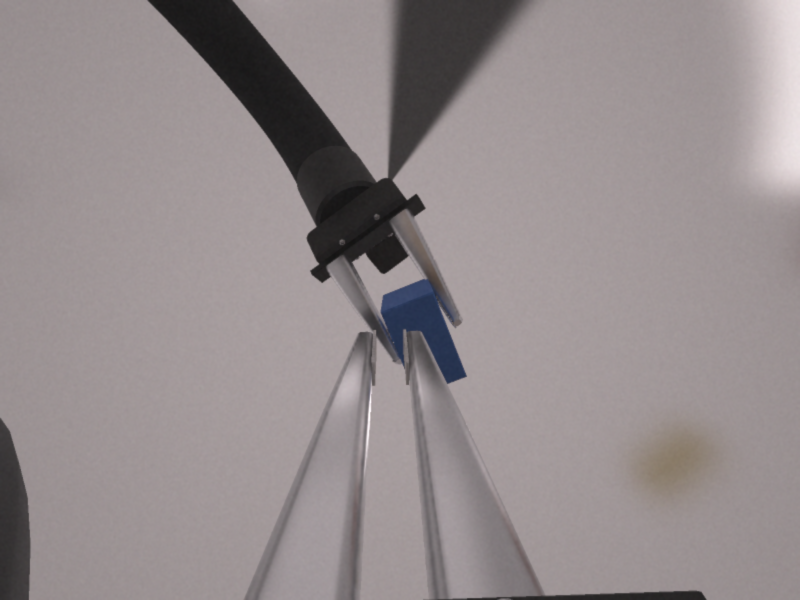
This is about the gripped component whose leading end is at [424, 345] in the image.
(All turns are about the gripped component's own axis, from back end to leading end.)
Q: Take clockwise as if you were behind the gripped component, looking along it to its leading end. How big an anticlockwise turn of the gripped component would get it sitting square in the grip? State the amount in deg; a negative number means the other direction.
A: -13
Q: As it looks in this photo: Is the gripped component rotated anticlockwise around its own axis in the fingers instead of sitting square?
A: no
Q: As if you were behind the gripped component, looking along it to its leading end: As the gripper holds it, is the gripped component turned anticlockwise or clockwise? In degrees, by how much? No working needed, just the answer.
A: anticlockwise, 13 degrees
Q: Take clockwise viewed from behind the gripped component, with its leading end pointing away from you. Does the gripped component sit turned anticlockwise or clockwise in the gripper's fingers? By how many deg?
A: anticlockwise, 13 degrees
